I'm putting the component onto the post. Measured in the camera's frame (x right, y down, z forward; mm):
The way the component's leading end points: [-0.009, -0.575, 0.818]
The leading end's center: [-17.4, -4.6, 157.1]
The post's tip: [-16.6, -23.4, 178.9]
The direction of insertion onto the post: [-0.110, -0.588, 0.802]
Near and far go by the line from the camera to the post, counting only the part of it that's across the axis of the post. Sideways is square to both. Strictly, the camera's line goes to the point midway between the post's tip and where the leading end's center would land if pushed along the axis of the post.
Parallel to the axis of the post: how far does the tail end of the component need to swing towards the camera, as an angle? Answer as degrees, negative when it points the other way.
-1
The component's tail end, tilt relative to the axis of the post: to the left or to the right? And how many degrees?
6° left
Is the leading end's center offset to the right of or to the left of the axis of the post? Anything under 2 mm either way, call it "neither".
left
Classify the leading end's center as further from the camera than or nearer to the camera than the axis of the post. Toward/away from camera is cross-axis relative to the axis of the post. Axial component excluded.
further
